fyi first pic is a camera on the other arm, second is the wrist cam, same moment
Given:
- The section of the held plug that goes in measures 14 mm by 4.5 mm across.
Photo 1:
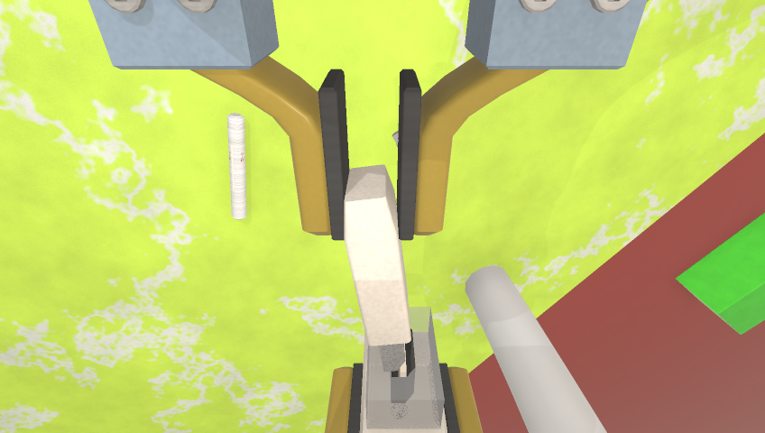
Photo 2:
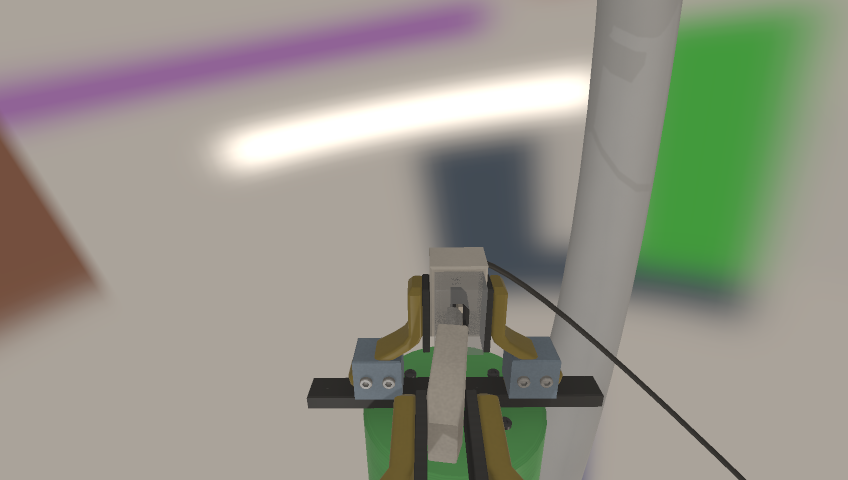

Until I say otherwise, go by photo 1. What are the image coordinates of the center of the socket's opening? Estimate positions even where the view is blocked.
(402, 347)
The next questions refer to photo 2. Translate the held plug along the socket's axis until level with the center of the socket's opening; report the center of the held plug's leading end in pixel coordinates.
(454, 323)
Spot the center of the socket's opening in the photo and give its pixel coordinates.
(460, 323)
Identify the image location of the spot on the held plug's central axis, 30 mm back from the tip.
(446, 406)
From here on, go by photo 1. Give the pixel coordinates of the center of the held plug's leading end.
(394, 343)
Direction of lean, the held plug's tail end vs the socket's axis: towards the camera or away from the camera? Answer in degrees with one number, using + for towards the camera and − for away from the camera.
1
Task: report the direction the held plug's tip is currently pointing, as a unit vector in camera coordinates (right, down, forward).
[0.13, 0.84, 0.52]
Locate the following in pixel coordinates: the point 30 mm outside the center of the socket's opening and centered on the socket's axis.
(406, 235)
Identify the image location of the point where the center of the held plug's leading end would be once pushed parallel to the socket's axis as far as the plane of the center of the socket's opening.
(394, 347)
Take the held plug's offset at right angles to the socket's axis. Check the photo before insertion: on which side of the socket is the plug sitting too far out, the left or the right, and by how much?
The left, 1.8 mm
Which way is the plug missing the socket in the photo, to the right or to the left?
It's missing it to the left.
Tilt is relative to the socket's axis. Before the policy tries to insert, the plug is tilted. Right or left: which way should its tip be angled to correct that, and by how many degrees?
Left, 7 degrees
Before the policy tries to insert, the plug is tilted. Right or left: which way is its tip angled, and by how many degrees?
Right, 7 degrees
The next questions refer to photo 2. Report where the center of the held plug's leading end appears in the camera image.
(454, 325)
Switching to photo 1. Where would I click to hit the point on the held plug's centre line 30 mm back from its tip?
(374, 231)
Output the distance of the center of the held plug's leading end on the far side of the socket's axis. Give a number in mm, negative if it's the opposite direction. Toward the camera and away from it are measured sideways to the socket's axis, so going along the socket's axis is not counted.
0.0
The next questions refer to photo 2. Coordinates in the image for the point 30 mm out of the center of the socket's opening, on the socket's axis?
(470, 403)
